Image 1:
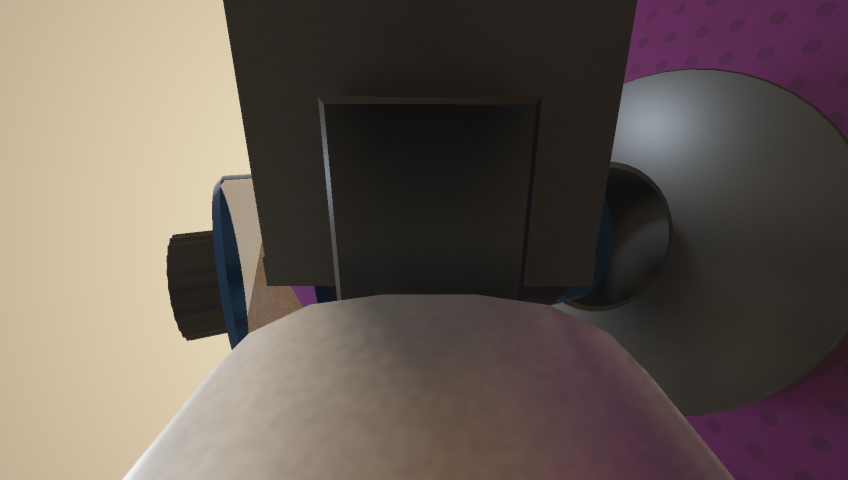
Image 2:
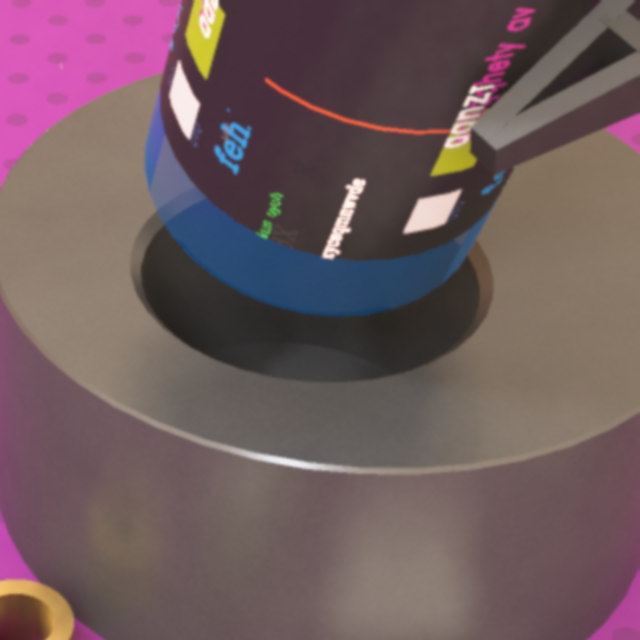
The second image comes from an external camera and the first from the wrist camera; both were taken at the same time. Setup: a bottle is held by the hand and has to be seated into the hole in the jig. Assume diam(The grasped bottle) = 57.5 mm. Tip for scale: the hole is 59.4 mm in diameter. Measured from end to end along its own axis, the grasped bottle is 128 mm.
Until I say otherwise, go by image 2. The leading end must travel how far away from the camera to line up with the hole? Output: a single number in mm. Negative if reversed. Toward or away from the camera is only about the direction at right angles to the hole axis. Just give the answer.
2.3

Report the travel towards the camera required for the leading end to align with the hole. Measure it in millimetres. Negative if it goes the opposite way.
-2.3

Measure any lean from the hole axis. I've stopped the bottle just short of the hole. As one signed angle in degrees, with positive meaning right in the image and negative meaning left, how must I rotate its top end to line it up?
-10°

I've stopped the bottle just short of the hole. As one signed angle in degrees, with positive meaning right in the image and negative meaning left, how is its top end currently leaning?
10°

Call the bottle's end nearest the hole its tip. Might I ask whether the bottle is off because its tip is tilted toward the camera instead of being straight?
No

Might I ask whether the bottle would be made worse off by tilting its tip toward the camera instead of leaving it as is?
No

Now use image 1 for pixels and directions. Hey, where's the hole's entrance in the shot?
[589, 235]

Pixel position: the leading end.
[555, 227]

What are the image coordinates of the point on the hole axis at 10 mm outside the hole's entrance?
[575, 232]

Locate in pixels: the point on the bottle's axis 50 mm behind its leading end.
[443, 245]

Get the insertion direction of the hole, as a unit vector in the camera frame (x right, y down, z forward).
[0.82, 0.13, 0.56]

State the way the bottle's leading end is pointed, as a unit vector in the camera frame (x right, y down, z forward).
[0.92, -0.14, 0.38]

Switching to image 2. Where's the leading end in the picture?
[310, 181]

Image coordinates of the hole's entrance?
[309, 267]

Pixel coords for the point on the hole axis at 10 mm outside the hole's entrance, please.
[314, 221]

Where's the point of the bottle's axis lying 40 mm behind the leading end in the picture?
[373, 17]

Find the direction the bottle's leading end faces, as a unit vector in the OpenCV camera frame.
[-0.07, 0.52, 0.85]

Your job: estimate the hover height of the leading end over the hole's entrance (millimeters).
19.5 mm

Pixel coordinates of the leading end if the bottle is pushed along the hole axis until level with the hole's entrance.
[300, 274]

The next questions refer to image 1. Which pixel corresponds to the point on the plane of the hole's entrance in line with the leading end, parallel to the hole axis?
[584, 234]
